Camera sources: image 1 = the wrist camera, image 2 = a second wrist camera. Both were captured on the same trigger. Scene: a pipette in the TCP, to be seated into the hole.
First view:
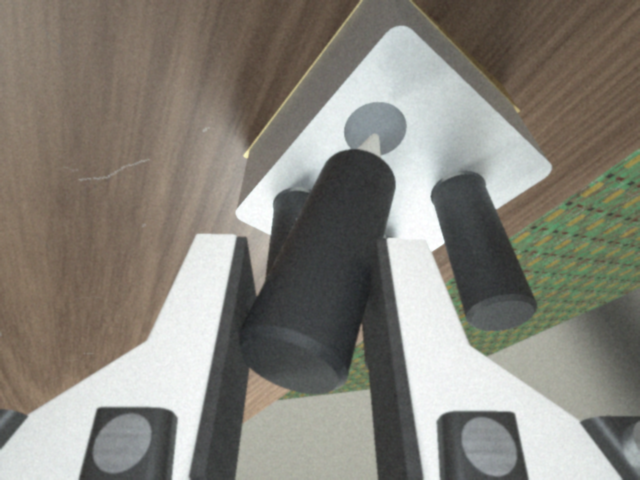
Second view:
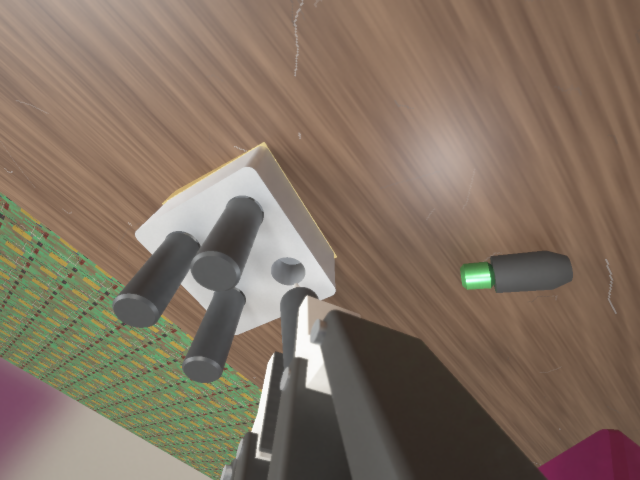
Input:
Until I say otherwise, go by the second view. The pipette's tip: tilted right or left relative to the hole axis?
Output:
Left
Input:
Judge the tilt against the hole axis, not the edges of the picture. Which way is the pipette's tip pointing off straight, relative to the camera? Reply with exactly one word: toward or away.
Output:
away
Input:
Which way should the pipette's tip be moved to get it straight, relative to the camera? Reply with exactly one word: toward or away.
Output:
toward
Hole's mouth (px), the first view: (375, 130)
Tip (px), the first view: (374, 137)
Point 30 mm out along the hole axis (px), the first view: (388, 212)
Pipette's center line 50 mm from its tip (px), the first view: (309, 310)
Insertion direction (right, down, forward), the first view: [0.00, -0.75, 0.66]
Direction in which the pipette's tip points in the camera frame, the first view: [0.28, -0.68, 0.68]
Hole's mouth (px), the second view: (288, 271)
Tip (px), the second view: (296, 285)
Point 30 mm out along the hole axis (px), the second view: (280, 318)
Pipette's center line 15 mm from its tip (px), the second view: (299, 301)
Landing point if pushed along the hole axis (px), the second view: (297, 272)
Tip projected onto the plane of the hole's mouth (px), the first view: (371, 115)
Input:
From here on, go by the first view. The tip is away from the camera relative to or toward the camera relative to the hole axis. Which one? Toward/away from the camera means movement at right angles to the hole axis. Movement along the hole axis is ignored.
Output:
Toward
